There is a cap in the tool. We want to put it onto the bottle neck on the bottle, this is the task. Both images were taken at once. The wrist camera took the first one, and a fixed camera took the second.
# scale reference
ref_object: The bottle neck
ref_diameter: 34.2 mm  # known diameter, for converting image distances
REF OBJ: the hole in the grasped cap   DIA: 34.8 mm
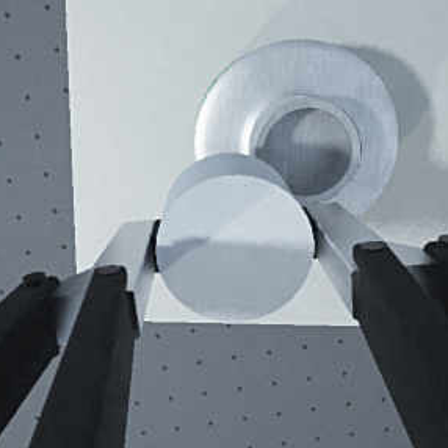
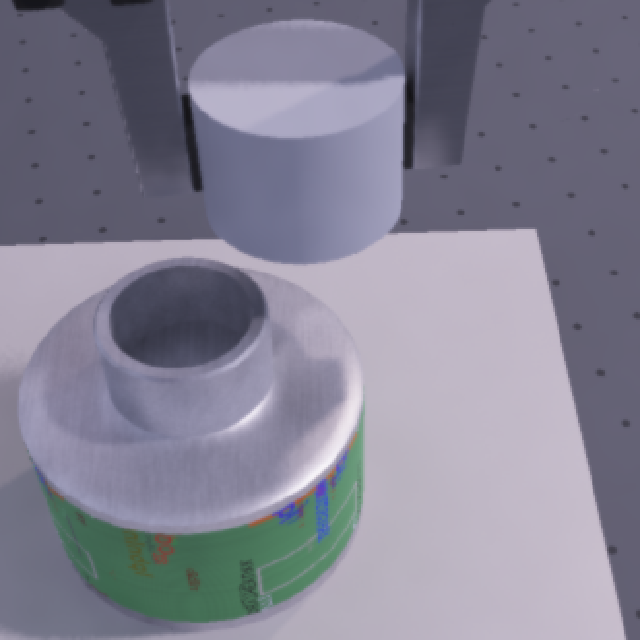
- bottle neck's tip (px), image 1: (307, 152)
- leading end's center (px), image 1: (228, 216)
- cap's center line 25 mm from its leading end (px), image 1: (234, 247)
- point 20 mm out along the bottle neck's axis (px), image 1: (322, 163)
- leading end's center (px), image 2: (303, 201)
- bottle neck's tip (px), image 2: (180, 314)
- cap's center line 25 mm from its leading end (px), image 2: (297, 88)
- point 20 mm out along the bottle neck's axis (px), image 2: (167, 237)
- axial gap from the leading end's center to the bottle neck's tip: 12 mm
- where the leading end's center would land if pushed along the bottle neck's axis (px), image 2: (306, 249)
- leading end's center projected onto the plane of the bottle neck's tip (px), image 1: (226, 205)
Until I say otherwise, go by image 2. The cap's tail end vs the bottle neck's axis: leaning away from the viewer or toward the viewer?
away
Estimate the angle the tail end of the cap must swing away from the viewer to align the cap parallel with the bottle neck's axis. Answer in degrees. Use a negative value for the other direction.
-3
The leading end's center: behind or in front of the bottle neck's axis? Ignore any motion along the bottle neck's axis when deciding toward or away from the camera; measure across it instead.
behind
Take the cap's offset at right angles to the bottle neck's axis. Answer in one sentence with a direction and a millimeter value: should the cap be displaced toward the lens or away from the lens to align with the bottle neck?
It should be displaced 15 mm toward the lens.
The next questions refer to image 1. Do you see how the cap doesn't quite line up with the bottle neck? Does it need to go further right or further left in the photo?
It needs to go further right.
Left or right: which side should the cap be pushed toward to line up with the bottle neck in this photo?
right
